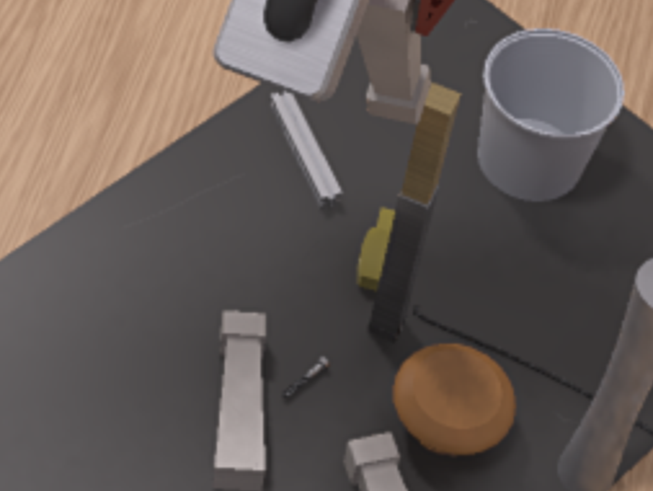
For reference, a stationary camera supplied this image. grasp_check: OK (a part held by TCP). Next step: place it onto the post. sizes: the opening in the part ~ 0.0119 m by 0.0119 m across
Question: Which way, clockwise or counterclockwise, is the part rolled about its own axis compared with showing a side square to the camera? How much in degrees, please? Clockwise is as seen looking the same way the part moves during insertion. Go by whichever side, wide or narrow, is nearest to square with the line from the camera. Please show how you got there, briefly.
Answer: Across its lower end, its midline runs from (375, 93) to (424, 103)
Square to the camera, that would run from (374, 101) to (425, 94)
So it's rolled about 23° clockwise
So: 23° clockwise
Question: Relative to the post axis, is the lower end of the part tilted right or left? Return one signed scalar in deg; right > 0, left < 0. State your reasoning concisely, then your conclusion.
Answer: Lower end at (399, 98)
50 mm back along its center line: (389, 23)
If it were straight, that would be at (418, 9)
The difference has a component of 25.8 px left
At about 2.89 px/mm, that's 25.8 / 2.89 = 8.9 mm
Its upper end leans asin(8.9 / 50) = 10° that way, so its lower end points right
So: 10
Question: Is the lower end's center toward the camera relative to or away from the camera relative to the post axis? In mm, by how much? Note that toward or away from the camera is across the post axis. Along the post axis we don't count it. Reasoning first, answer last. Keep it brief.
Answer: Lower end at (399, 98), post at (441, 98)
Gap along the axis ≈ 6.3 mm
Pushed straight on, it lands at (397, 108)
Its miss has a component of 19.5 px toward the camera
Scale that way ≈ 2.06 px/mm
Offset = 19.5 / 2.06 = 9.5 mm
So: 9.5 mm toward
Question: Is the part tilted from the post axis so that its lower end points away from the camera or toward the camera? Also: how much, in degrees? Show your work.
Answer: Lower end at (399, 98)
50 mm back along its center line: (389, 23)
If it were straight, that would be at (418, 9)
The difference has a component of 17.1 px toward the camera
At about 2.13 px/mm, that's 17.1 / 2.13 = 8.0 mm
Its upper end leans asin(8.0 / 50) = 9° that way, so its lower end points away from the camera
So: 9° away
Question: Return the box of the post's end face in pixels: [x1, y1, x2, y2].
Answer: [421, 82, 460, 115]
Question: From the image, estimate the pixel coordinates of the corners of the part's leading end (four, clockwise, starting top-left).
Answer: (382, 72), (431, 82), (418, 124), (368, 114)
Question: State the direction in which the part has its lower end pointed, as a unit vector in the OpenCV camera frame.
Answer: [0.20, 0.55, 0.81]
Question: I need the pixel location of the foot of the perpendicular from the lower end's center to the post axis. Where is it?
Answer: (443, 88)
